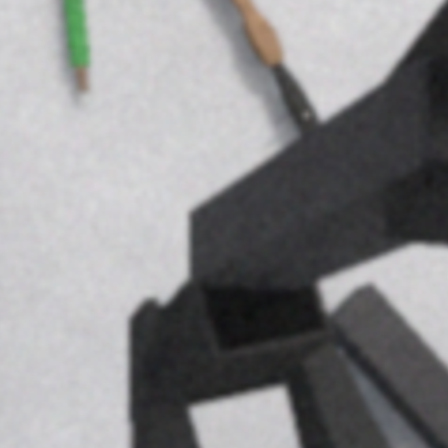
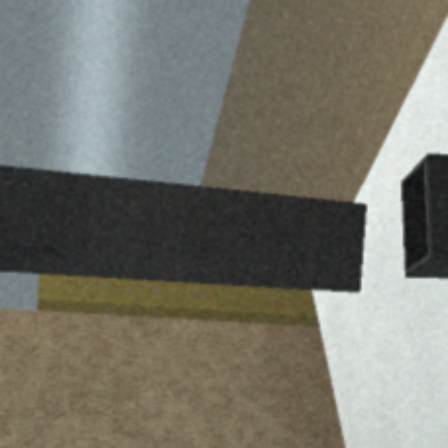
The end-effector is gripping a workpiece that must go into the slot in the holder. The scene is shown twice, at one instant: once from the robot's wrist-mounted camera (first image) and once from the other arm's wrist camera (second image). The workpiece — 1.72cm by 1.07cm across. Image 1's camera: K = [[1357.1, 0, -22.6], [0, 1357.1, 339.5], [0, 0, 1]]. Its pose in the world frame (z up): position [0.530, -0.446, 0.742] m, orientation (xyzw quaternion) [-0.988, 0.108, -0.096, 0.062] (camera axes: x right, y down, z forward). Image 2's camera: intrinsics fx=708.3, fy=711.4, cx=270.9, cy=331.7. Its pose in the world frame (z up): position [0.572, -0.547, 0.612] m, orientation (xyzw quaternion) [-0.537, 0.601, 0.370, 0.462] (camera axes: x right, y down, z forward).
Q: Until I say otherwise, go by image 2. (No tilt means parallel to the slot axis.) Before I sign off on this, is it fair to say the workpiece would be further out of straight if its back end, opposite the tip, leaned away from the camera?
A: No
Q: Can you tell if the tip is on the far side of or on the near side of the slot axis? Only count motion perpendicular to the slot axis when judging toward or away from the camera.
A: far side
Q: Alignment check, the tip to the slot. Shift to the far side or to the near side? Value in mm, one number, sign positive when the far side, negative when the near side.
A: -4.8
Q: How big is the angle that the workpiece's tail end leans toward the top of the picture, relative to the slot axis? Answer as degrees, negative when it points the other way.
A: 3
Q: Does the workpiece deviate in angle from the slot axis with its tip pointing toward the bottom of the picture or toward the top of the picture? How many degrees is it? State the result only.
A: down, 3°
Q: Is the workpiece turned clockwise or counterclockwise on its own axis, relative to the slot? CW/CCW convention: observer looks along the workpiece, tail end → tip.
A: clockwise
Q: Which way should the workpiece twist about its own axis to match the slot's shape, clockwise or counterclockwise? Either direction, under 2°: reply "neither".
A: counterclockwise
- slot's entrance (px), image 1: [262, 306]
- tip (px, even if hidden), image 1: [242, 251]
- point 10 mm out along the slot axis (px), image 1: [284, 287]
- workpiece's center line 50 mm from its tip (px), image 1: [401, 169]
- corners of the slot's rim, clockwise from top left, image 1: [198, 283], [304, 261], [326, 330], [219, 353]
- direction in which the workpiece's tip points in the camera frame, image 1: [-0.16, 0.12, 0.98]
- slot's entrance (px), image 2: [414, 217]
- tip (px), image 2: [353, 248]
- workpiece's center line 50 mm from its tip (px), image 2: [96, 228]
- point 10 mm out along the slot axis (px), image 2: [365, 215]
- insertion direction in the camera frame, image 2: [0.98, 0.01, 0.18]
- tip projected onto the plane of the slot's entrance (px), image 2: [403, 250]
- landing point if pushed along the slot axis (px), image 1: [221, 273]
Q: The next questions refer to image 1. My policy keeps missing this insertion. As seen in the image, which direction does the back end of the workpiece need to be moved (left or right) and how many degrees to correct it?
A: Left, 2 degrees
